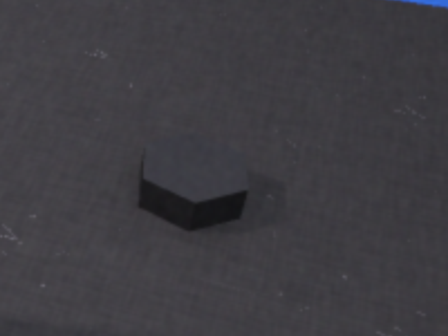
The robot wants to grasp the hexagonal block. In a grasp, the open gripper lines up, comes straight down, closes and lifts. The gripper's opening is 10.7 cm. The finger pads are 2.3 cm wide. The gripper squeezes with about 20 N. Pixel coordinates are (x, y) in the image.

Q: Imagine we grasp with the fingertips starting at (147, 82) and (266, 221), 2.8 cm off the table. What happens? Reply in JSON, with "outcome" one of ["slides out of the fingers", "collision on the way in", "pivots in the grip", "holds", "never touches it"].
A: {"outcome": "never touches it"}
